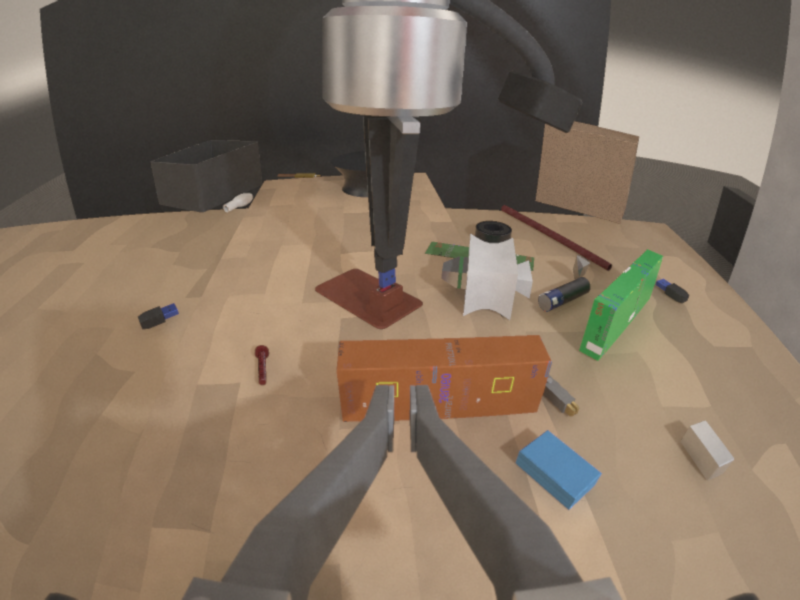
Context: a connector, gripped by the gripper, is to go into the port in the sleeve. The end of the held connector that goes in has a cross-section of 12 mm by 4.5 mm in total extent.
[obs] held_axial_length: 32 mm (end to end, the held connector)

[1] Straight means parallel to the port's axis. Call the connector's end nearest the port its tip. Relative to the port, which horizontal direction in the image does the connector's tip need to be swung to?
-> Left

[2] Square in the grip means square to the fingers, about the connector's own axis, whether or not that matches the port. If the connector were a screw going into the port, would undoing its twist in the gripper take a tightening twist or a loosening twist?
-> It would take a tightening twist of 32 degrees.

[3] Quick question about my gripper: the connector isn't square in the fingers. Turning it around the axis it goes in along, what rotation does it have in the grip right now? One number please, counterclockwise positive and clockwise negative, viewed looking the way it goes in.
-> 32°

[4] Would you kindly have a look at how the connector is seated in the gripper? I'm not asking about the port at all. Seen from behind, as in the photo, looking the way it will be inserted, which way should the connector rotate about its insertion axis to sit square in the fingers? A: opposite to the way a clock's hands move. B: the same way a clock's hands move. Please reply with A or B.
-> B

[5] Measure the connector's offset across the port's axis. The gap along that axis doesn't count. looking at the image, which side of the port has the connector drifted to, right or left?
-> right

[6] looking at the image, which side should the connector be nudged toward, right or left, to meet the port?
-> left
